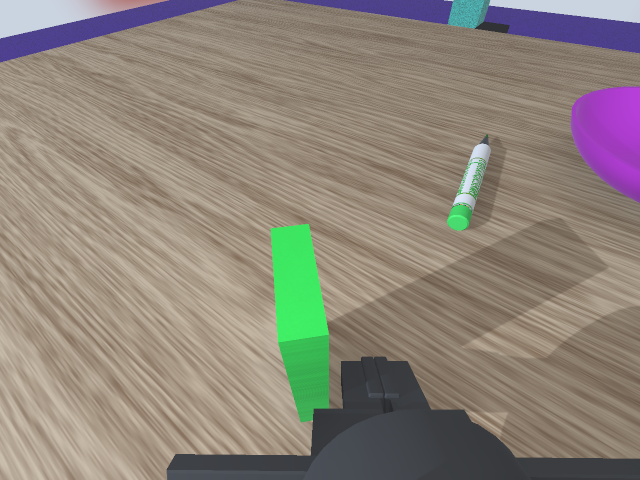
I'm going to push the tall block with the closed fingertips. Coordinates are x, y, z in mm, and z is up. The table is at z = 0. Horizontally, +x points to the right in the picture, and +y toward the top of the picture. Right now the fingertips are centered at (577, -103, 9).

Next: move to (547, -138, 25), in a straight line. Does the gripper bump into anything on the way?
Yes.

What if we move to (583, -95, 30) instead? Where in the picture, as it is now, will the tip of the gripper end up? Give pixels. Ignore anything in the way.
(390, 330)

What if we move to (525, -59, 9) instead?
(270, 288)
